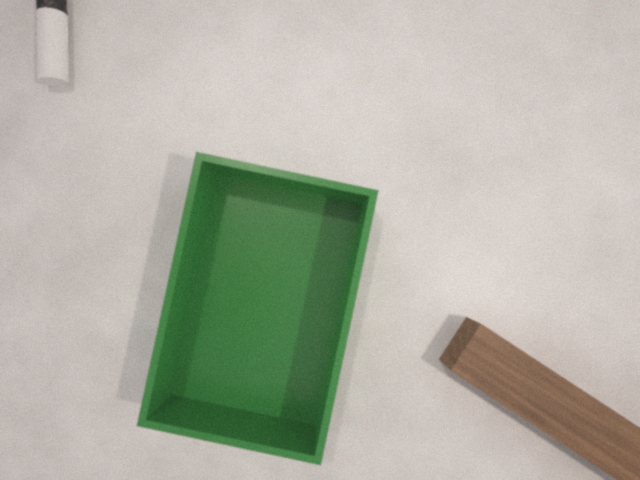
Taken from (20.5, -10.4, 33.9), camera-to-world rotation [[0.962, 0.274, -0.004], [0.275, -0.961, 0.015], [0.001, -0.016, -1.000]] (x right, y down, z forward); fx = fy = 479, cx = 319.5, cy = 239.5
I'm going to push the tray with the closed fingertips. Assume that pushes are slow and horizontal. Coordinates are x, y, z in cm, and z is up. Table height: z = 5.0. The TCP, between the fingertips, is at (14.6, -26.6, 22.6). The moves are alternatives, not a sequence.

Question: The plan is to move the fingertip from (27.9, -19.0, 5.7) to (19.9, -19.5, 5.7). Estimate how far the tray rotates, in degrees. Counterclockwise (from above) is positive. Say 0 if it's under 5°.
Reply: -36

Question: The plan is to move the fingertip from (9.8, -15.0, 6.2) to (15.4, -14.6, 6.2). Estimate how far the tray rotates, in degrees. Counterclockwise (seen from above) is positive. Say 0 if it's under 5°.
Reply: 0

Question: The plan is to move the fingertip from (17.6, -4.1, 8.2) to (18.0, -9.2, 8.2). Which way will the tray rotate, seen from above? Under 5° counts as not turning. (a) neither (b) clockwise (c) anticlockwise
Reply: a

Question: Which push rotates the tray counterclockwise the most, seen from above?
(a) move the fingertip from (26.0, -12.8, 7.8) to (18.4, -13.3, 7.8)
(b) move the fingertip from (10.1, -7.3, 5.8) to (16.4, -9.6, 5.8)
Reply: (a)
